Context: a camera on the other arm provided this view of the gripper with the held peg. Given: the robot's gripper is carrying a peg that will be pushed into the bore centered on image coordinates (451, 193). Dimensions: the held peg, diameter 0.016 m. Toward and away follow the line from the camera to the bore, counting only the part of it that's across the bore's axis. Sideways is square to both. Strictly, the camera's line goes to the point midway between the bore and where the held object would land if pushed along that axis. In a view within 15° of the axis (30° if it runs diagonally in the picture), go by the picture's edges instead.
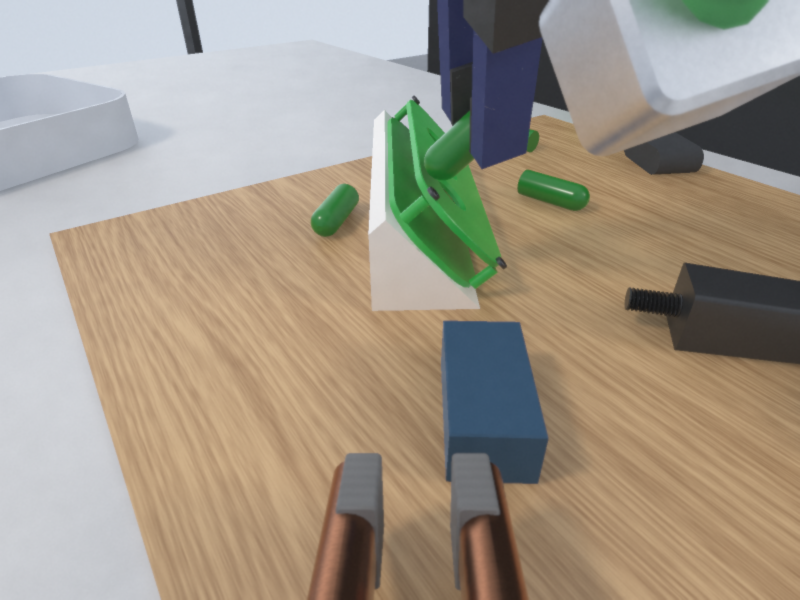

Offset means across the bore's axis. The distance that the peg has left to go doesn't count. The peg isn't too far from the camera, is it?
No, it isn't.
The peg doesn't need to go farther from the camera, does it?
Yes, it does.
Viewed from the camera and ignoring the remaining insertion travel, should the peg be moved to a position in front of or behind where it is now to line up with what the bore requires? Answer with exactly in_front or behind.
behind
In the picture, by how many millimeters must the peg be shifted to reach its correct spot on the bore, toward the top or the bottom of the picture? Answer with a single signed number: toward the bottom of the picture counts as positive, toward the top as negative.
+13.0 mm
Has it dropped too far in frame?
No
